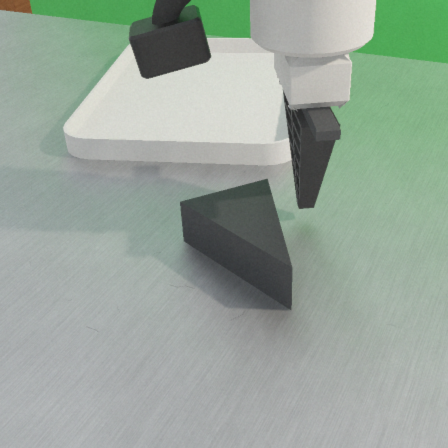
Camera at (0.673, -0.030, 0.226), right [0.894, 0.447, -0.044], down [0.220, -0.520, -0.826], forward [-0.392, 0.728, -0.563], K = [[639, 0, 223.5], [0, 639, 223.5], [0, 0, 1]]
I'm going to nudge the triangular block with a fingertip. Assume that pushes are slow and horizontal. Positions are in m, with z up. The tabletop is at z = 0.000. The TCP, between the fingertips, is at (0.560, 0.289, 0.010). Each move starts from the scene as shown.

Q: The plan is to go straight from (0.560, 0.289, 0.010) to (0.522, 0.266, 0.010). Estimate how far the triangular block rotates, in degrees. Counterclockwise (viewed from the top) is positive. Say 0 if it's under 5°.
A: 33

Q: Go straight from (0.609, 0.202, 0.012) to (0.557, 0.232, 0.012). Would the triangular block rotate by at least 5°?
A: Yes.

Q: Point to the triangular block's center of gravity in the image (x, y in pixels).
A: (245, 233)
